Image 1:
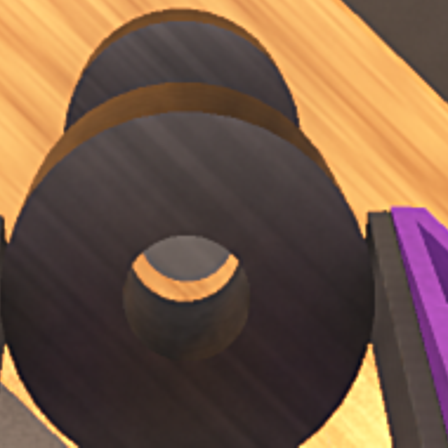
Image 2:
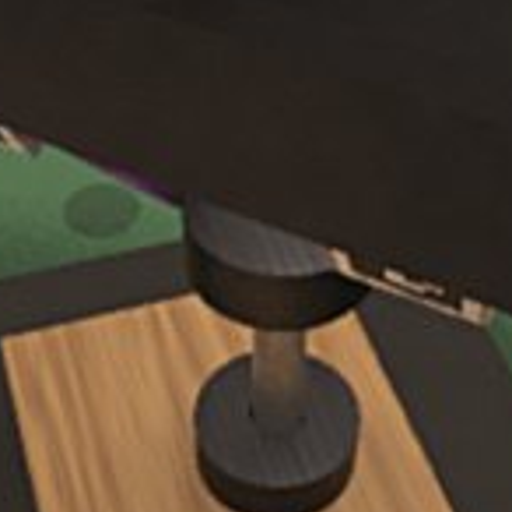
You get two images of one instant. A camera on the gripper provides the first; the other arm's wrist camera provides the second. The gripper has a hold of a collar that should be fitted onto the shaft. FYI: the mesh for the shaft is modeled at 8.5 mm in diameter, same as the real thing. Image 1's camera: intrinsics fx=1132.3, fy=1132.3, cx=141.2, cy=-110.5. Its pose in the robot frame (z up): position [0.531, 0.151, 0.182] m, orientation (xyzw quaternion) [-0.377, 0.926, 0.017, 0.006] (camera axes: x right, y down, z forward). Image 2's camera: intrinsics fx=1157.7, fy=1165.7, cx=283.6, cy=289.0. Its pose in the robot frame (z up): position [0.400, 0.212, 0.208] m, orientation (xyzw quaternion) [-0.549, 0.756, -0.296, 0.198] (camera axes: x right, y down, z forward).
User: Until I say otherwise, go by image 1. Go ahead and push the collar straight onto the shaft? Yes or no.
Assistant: Yes. It's lined up and straight, so push it straight on.

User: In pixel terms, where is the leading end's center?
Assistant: (184, 245)

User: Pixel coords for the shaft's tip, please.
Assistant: (186, 234)

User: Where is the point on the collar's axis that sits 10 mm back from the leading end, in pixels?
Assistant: (186, 290)

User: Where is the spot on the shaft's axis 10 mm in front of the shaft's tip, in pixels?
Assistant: (188, 276)

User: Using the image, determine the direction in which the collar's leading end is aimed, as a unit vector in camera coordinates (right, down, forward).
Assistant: [0.02, -0.03, 1.00]

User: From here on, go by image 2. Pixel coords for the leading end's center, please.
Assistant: (281, 258)

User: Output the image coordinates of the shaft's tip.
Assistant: (282, 276)

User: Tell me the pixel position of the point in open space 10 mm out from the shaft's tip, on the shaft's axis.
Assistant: (283, 227)

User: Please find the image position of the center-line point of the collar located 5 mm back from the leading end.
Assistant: (282, 233)

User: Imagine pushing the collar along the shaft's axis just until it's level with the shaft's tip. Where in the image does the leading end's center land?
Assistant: (281, 275)

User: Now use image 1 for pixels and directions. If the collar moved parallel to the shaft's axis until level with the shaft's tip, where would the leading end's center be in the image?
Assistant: (183, 231)

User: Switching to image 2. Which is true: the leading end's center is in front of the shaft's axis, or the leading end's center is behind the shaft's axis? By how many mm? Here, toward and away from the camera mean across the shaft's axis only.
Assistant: behind, 0.3 mm

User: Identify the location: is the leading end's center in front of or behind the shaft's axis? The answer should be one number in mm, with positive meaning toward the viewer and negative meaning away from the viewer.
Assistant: -0.3
